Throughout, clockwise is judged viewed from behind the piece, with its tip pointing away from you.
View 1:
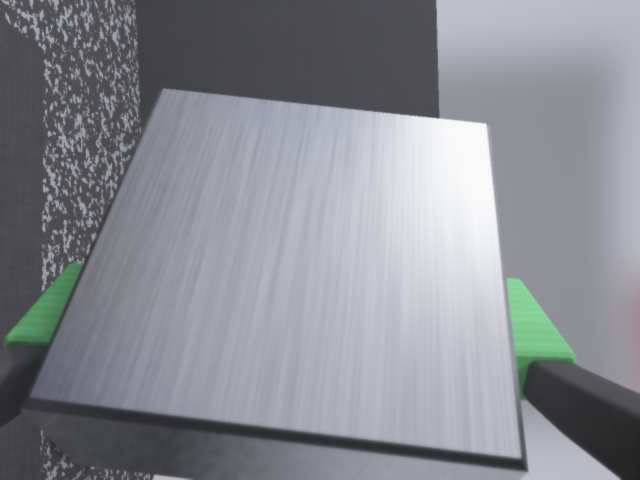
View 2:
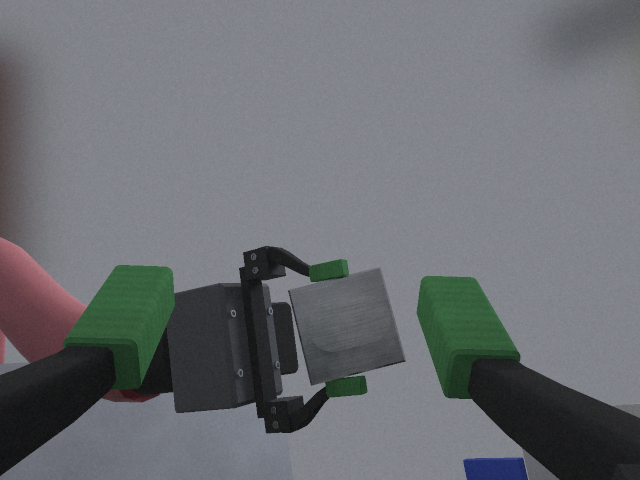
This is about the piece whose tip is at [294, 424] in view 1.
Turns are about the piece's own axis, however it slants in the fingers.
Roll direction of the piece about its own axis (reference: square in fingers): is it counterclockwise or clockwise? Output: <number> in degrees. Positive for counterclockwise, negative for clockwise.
-6
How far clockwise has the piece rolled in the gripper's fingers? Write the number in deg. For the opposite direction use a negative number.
6
